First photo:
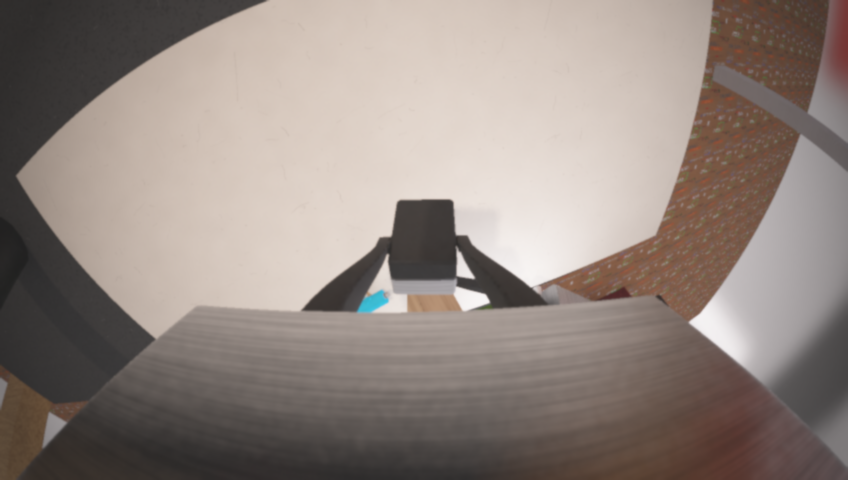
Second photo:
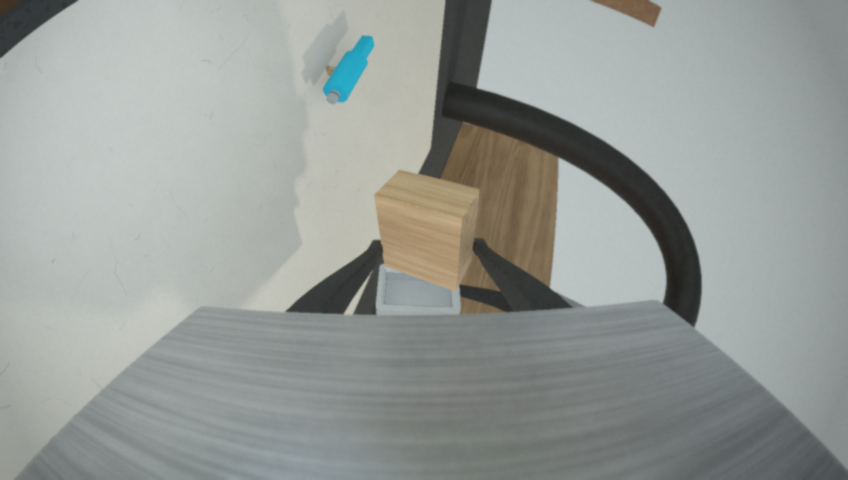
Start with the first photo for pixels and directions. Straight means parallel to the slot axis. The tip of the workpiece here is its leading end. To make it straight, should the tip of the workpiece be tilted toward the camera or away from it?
The tip should be tilted 6.1° away from the camera.
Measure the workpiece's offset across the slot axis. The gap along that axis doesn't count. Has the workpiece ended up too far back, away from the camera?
No
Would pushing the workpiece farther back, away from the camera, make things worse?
No
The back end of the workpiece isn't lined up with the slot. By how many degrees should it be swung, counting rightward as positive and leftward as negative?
+4.7°
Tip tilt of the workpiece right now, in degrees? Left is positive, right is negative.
-4.7°
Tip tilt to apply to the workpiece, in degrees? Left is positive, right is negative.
+4.7°
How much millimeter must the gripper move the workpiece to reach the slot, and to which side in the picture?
5.3 mm to the left
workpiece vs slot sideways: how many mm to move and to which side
5.3 mm, left
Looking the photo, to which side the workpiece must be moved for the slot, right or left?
Left
